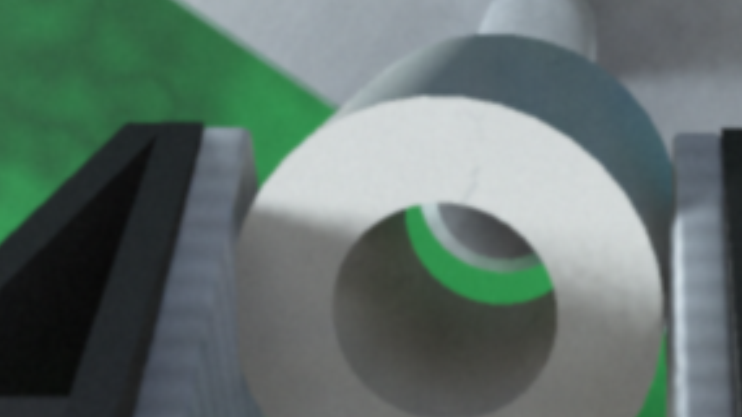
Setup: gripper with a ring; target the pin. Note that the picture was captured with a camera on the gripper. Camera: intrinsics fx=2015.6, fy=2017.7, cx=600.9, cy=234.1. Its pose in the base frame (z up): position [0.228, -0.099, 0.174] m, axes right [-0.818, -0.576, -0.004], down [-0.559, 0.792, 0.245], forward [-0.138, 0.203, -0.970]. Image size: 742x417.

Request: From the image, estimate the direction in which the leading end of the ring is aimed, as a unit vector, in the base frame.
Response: [-0.06, -0.04, -1.00]
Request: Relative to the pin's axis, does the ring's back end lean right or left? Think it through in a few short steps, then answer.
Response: Leading end at (498, 212)
10 mm back along its center line: (473, 260)
If it were straight, that would be at (487, 261)
The difference has a component of 14.8 px left
At about 20.48 px/mm, that's 14.8 / 20.48 = 0.7 mm
Its back end leans asin(0.7 / 10) = 4° that way, so its leading end points right
Answer: left
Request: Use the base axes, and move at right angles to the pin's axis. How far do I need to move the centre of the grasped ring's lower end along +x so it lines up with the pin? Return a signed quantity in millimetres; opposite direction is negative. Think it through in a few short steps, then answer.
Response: Move right ≈ 0.0 mm, along [-0.82, -0.58, 0.00]
Move down in the image ≈ 0.1 mm, along [-0.58, 0.82, 0.00]
x: 0.0 × -0.82 + 0.1 × -0.58 = -0.1 mm
Answer: -0.1
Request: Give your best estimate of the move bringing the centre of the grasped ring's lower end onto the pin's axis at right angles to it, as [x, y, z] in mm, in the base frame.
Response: [0.0, 0.1, 0.0]
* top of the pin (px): (503, 193)
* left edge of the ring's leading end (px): (320, 209)
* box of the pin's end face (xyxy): [435, 126, 571, 259]
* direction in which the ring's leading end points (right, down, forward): [0.08, -0.24, 0.97]
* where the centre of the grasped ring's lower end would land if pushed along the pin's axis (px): (503, 192)
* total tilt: 4°
